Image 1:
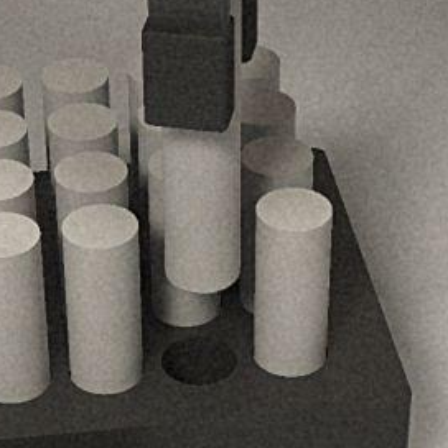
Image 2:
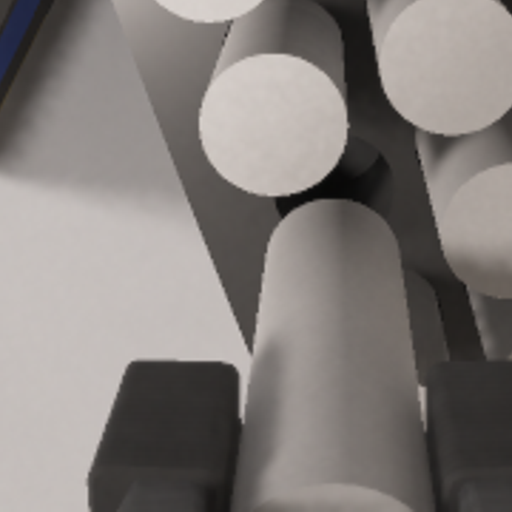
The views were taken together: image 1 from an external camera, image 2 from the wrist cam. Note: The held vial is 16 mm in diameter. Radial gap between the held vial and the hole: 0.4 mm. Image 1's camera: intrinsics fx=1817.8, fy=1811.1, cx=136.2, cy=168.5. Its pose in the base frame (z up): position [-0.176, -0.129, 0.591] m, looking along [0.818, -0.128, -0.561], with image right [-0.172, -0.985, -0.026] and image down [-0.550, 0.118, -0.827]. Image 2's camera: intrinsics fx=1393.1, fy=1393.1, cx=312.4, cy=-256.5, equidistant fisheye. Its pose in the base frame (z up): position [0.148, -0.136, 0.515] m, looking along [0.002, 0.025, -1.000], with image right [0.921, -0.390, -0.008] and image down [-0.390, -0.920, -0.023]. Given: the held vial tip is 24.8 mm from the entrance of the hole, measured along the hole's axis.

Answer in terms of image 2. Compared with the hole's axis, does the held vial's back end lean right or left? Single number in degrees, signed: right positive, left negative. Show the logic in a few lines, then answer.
Tip at x=333, y=258
50 mm back along its center line: x=332, y=447
If it were straight, that would be at x=336, y=447
The difference has a component of 3.6 px left
At about 11.61 px/mm, that's 3.6 / 11.61 = 0.3 mm
Its back end leans asin(0.3 / 50) = 0° that way
=> 0
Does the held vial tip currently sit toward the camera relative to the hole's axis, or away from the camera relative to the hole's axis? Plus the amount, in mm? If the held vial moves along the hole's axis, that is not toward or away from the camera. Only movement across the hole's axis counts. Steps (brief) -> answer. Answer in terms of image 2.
Image 2: tip at x=333, y=258, hole at x=334, y=190
Image 1: tip at x=202, y=273, hole at x=198, y=360
Let g be the gap along the axis, d the offset away from image 2's camera, and s the offset to the right in image 2
s ≈ -0.3 mm
In image 2 it looks 8.3 mm out along the axis: 0.29 g + 0.96 d = 8.3
In image 1 it looks 18.6 mm out along the axis: 0.76 g - 0.12 d + 0.64 s = 18.6
Solving: g = 24.9 mm, d = 1.1 mm
=> 1.1 mm away
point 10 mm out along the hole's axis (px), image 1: x=198, y=325
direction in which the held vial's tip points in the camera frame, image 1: [0.03, 0.82, 0.57]
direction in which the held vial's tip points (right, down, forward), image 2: [0.01, 0.02, 1.00]
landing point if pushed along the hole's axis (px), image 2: x=331, y=198
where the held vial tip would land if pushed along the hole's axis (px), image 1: x=203, y=362
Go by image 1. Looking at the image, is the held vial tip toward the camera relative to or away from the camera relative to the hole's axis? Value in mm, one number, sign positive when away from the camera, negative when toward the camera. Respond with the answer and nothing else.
-0.5
